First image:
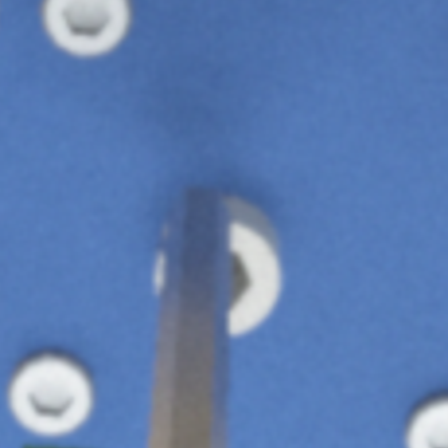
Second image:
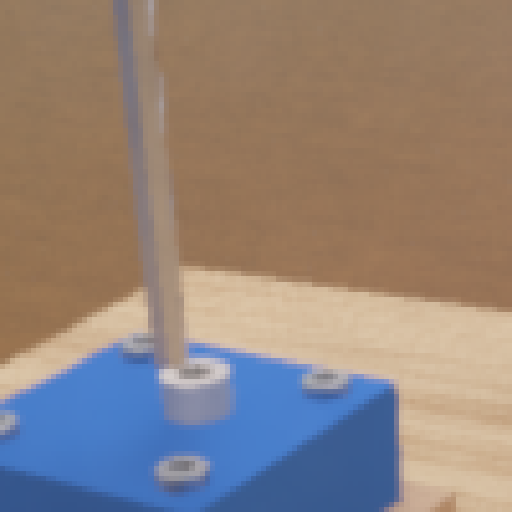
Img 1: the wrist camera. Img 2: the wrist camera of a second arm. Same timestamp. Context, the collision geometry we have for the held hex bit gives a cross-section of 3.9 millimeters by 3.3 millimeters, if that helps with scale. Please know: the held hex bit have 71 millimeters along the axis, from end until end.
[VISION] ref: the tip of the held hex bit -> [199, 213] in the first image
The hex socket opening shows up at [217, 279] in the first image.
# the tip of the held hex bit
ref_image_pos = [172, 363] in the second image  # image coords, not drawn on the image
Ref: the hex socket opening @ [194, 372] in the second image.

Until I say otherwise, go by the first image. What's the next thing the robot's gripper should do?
Move the held hex bit 1.2 mm right and 5.4 mm away from the camera. Then slide it straight in.
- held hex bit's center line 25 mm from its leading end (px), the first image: [190, 394]
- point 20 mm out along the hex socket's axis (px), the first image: [213, 423]
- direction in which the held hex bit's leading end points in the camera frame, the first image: [0.02, -0.40, 0.91]
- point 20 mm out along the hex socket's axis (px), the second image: [175, 184]
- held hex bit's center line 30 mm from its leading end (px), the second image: [139, 64]
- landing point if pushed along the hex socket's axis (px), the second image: [175, 392]
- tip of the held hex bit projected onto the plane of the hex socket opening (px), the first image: [200, 193]
